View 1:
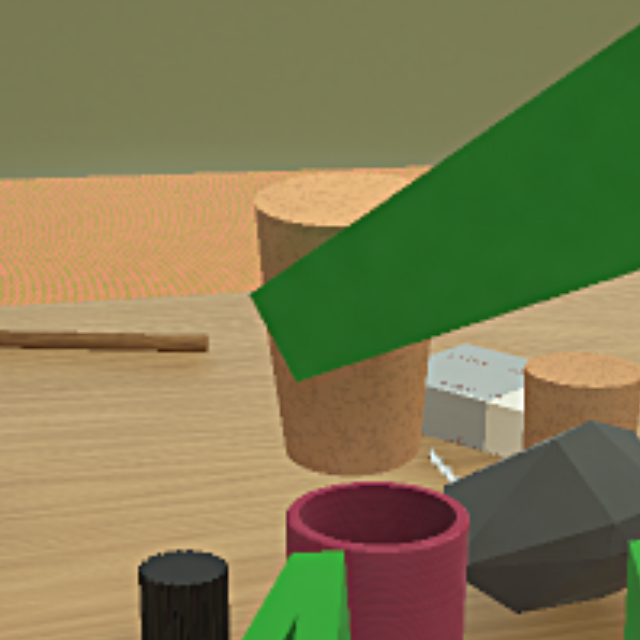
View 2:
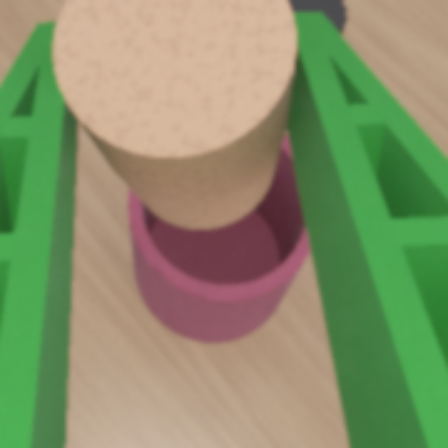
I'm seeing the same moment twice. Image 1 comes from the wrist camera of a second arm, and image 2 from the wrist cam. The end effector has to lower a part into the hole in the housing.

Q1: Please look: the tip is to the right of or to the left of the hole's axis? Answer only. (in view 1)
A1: left
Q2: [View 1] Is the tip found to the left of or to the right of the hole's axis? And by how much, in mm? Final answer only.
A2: 4.5 mm left
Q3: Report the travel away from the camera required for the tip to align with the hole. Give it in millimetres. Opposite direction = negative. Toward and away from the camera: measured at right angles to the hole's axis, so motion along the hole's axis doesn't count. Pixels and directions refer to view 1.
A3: 2.8
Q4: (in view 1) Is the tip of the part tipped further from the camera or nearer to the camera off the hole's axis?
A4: further
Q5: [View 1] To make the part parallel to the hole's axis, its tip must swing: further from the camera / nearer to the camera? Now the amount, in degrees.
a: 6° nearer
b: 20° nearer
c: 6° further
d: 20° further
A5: a
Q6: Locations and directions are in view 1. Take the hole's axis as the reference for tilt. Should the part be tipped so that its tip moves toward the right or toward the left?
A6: Its tip should move toward the left.
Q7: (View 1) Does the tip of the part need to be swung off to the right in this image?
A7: No.
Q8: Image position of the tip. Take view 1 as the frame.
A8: x=353, y=445
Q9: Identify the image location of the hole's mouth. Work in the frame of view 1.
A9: x=378, y=513
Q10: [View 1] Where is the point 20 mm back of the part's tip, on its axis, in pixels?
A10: x=349, y=334
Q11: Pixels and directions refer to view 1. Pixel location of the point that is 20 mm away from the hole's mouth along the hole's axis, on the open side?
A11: x=380, y=403
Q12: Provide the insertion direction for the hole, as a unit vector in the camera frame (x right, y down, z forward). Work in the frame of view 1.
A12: [-0.04, 0.92, 0.40]
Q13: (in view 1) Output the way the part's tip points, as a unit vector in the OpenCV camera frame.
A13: [0.00, 0.87, 0.50]
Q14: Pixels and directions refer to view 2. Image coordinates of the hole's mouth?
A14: x=224, y=201
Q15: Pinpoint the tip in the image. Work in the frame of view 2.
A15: x=201, y=156
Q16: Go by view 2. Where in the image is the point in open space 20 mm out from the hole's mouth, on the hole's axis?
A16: x=232, y=162
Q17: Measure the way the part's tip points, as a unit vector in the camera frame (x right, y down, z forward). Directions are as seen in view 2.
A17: [0.12, 0.44, 0.89]
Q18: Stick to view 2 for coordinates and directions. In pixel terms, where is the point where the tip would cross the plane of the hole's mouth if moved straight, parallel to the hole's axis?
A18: x=198, y=182
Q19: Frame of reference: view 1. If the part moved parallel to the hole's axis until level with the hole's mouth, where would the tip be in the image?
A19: x=352, y=519
